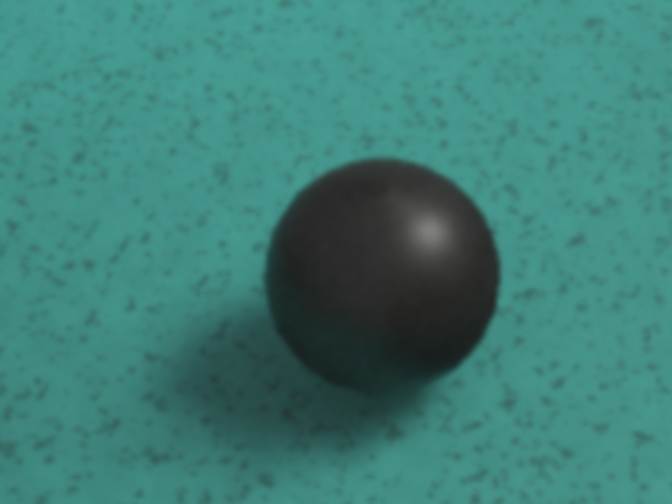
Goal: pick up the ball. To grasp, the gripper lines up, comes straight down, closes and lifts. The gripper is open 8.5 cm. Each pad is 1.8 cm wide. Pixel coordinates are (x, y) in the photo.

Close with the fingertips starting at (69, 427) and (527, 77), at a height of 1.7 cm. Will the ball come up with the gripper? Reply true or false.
true
